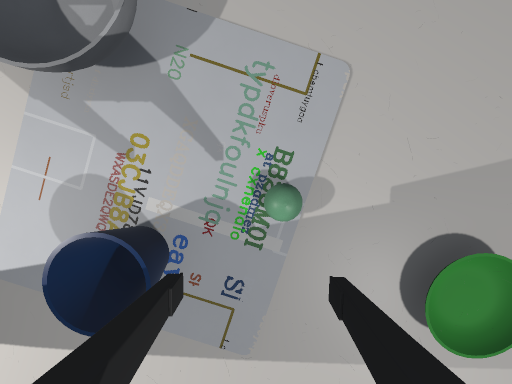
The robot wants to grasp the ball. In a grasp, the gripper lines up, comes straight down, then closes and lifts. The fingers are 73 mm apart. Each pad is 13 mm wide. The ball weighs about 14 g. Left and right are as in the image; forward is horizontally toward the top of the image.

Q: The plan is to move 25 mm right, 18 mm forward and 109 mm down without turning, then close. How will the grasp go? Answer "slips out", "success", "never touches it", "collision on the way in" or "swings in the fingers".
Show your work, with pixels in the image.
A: Open fingertips: [244, 212] and [323, 213]
Their height above the table: 19 mm
Way in: clear.
The fingers overlap it by 16 mm from their tips.
Width at the pads: 33 mm
Once gripped, the pads press on it about 15° from head-on.
Weight: about 14 g
Center of mass: [283, 202], 9 mm horizontally from the middle of where it's gripped
The pads can hold that.
Answer: success

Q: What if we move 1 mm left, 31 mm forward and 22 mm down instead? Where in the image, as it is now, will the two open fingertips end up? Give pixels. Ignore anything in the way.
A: [190, 215] and [317, 217]

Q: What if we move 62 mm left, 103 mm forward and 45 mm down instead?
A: [103, 99] and [216, 101]

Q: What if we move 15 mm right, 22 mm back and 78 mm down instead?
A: [230, 267] and [319, 269]

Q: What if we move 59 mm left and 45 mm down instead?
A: [117, 254] and [223, 256]

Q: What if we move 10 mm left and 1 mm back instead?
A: [164, 286] and [309, 289]

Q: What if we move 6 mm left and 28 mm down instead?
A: [186, 263] and [305, 266]

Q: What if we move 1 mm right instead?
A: [184, 284] and [330, 288]

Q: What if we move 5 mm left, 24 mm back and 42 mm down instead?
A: [194, 290] and [302, 292]
